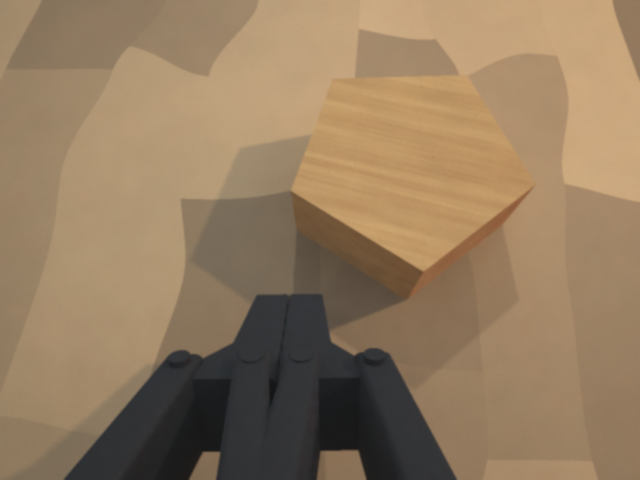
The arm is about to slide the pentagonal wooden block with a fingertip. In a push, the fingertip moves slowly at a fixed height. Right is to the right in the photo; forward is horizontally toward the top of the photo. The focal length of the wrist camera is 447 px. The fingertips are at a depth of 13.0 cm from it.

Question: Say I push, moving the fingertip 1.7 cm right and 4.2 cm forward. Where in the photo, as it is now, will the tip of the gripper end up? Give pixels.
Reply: [346, 196]

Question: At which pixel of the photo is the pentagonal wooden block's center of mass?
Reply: [402, 178]

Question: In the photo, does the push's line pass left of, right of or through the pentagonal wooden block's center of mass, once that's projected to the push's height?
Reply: Left of it

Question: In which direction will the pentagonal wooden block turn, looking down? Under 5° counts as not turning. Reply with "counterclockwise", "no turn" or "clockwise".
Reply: clockwise

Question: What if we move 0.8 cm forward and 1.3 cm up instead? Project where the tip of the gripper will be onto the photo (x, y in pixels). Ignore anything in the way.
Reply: [287, 282]

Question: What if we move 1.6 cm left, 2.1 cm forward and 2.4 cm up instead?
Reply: [224, 221]

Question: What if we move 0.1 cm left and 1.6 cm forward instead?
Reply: [288, 271]

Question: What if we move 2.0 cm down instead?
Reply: [294, 337]

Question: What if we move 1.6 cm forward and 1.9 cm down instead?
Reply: [295, 290]
